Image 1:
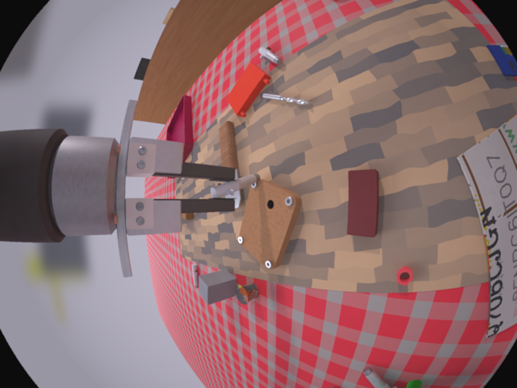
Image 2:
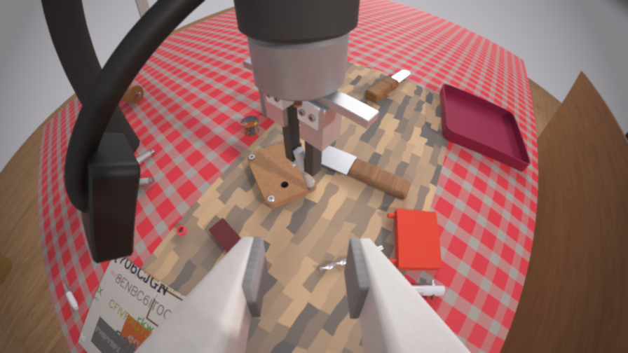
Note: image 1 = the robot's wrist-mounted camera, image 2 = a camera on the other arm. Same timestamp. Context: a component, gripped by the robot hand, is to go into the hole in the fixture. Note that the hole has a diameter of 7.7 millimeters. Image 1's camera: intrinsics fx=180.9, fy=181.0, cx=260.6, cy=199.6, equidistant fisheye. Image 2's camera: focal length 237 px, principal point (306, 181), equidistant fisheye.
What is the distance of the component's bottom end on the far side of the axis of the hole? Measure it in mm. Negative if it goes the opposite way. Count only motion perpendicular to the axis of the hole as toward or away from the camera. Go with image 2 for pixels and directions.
-8.3

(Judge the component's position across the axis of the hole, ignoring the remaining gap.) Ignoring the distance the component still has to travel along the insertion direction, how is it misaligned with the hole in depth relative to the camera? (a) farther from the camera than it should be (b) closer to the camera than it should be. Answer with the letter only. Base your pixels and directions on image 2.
b

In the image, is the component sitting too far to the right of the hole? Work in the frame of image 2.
Yes

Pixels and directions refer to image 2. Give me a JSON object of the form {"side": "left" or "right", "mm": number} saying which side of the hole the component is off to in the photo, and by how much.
{"side": "right", "mm": 25.3}

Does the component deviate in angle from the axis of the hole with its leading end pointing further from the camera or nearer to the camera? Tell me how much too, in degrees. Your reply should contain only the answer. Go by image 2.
15° nearer

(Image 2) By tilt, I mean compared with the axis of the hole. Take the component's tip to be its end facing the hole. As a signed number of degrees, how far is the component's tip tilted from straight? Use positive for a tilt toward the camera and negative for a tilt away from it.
+15°

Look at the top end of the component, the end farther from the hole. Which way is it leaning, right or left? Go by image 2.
Left

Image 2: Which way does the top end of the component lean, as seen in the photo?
Left

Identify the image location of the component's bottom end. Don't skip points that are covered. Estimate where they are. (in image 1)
(257, 177)

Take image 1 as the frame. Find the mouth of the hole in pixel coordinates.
(270, 204)

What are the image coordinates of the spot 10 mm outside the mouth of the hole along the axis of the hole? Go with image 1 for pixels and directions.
(261, 204)

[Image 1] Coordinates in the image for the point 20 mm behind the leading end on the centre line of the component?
(239, 183)

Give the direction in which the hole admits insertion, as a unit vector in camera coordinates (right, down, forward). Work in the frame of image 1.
[0.73, 0.00, 0.68]

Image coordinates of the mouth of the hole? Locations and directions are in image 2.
(284, 184)

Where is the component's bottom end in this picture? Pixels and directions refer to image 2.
(311, 188)

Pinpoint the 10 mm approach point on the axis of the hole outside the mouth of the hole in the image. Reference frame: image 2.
(283, 178)

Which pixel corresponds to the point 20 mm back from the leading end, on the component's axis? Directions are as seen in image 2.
(306, 172)

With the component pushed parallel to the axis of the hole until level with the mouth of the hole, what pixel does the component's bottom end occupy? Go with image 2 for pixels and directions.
(311, 189)

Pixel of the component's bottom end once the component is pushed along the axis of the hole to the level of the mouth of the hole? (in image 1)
(259, 177)

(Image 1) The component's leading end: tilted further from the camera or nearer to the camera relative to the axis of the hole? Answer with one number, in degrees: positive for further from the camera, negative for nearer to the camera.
2
